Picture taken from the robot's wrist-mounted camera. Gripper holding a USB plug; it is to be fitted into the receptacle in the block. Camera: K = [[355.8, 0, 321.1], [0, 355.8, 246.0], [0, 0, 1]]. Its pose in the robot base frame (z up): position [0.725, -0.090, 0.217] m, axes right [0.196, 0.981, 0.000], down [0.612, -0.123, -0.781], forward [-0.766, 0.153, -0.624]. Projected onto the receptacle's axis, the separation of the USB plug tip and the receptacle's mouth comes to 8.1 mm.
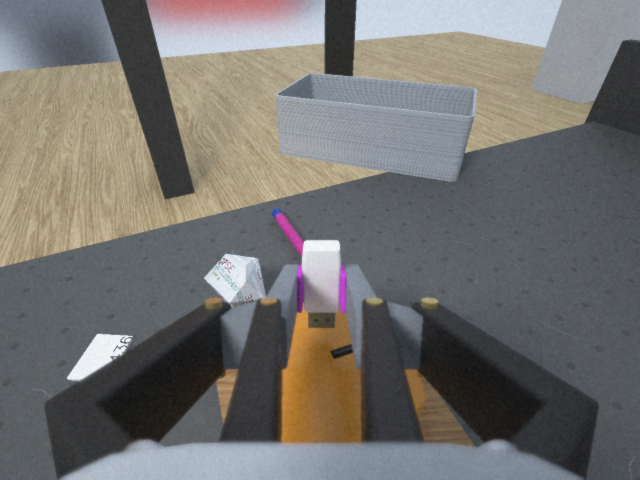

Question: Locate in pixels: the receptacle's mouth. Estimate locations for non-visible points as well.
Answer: [344, 350]

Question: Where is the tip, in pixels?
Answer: [321, 324]

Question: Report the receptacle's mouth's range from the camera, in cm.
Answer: 16.8 cm

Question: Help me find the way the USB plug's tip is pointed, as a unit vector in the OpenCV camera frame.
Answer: [0.00, 0.78, 0.62]

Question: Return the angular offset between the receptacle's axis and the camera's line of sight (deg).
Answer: 35

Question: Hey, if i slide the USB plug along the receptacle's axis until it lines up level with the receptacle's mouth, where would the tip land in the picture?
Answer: [321, 335]

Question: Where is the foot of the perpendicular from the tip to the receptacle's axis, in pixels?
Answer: [345, 339]

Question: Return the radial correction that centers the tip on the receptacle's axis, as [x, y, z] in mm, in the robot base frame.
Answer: [10.2, 8.5, 0.0]

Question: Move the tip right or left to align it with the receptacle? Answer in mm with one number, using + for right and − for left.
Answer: 10.7

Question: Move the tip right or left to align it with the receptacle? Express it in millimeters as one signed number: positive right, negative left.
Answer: 10.7

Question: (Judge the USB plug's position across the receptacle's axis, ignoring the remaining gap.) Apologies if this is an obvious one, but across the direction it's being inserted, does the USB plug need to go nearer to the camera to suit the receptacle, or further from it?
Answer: nearer

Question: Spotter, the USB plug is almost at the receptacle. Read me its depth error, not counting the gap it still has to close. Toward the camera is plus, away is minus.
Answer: -7.8 mm

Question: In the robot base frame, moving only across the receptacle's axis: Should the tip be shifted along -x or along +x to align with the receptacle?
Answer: +x

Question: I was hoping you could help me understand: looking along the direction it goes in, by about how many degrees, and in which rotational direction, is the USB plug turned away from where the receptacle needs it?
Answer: 21° clockwise

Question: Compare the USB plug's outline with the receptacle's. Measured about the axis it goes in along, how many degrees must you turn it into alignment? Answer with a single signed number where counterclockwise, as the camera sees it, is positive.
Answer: +21 degrees

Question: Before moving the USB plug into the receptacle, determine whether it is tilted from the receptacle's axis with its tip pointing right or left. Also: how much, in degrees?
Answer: 0°

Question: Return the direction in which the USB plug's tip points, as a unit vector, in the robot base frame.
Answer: [0.00, 0.00, -1.00]

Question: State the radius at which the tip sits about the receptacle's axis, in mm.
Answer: 13.3

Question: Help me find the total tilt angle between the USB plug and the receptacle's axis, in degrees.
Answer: 0
